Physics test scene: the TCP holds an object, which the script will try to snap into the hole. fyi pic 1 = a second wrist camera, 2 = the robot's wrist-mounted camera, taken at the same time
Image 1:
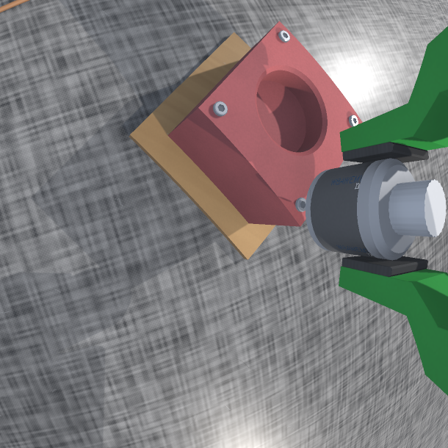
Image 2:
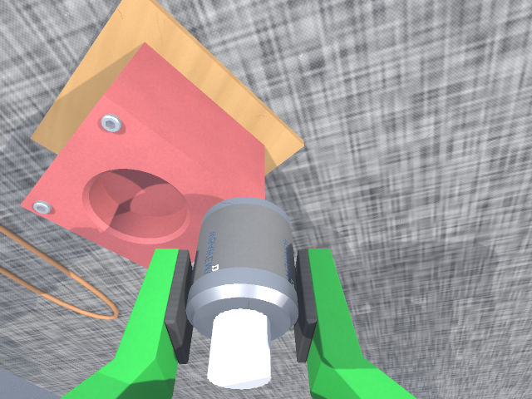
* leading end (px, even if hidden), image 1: [330, 210]
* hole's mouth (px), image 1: [294, 108]
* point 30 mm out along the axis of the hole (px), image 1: [346, 82]
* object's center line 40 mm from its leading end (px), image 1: [424, 208]
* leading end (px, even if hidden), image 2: [246, 225]
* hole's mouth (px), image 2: [137, 210]
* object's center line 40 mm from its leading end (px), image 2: [240, 359]
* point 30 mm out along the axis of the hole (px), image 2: [107, 287]
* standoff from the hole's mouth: 11 mm
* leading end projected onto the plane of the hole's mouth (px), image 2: [248, 200]
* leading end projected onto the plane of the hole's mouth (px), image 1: [311, 210]
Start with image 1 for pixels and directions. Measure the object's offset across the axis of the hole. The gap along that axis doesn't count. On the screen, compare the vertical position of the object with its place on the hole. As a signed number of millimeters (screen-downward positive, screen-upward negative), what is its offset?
+37 mm
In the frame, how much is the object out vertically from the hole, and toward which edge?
37 mm, toward the bottom edge
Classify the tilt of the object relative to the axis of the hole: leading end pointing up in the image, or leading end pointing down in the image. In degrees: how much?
0°
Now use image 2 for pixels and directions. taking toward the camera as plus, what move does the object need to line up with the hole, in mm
-15 mm
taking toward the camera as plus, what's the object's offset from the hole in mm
+15 mm
